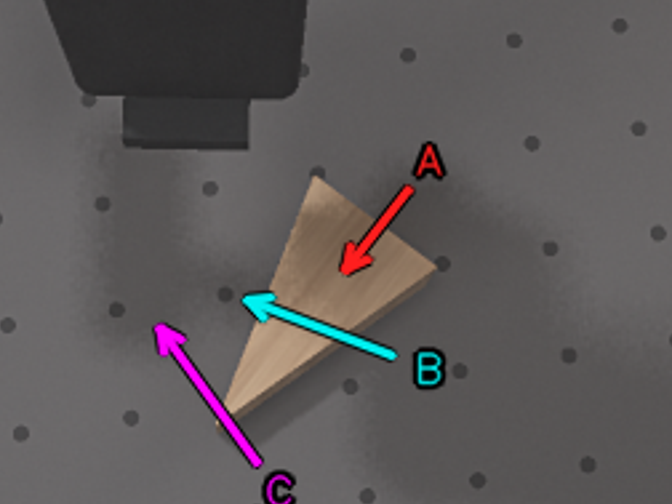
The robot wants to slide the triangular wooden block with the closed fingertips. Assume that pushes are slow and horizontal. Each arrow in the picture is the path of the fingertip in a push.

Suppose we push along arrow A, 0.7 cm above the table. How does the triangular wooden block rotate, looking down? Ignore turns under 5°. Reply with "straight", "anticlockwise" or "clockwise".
straight
